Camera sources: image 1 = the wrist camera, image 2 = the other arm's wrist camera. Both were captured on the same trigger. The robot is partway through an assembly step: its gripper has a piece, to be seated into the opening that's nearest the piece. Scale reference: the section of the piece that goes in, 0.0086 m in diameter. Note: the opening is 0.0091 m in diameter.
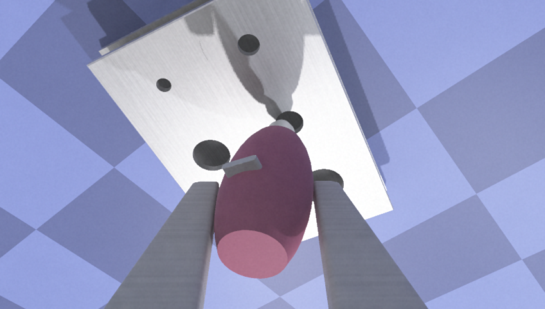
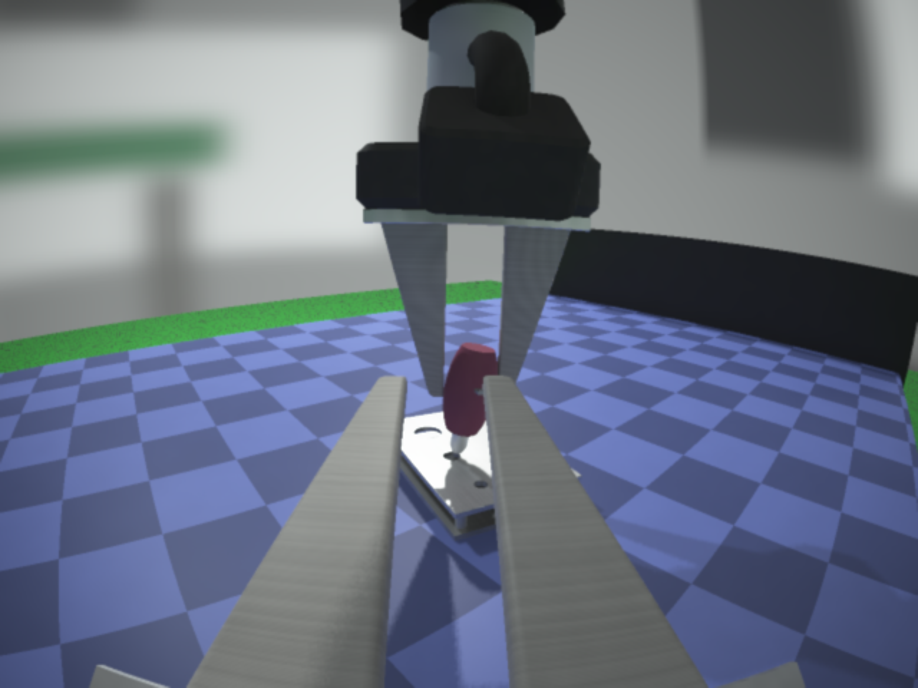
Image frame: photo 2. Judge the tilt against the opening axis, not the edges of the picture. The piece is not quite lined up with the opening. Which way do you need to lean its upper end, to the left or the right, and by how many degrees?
To the left, 9°
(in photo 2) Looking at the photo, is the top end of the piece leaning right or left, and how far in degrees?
Right, 9°
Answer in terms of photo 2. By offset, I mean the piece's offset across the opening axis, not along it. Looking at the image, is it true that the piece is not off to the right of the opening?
No
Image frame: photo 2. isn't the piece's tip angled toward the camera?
yes
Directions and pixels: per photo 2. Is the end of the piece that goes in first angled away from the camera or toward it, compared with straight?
toward
